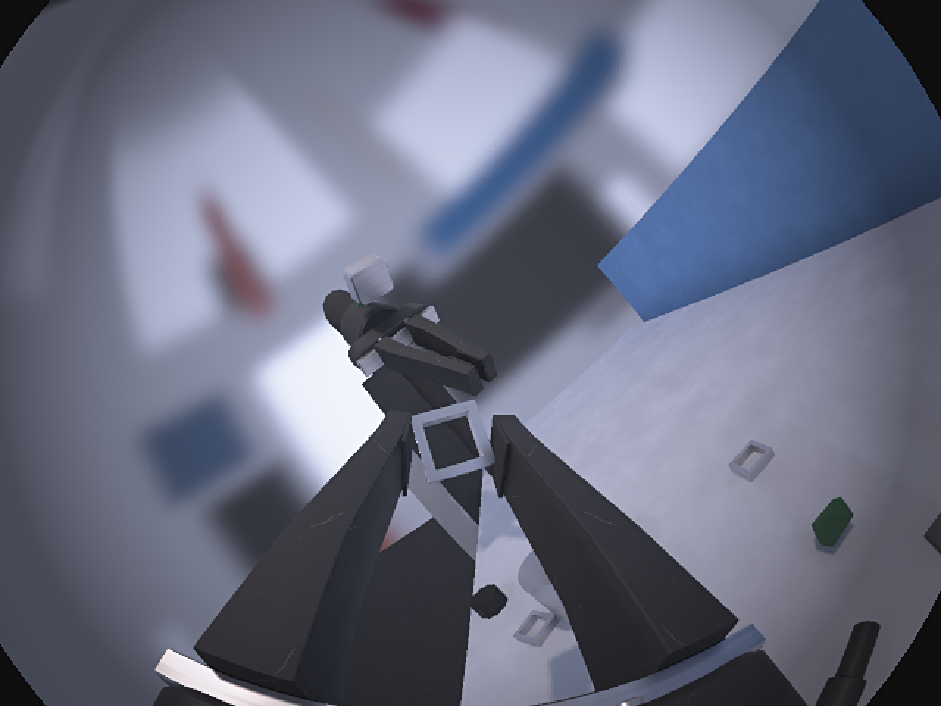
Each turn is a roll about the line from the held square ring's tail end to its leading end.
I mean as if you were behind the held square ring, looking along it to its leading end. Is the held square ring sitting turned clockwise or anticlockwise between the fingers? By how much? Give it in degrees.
anticlockwise, 18.1 deg
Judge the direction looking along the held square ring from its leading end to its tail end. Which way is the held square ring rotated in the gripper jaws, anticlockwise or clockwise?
clockwise
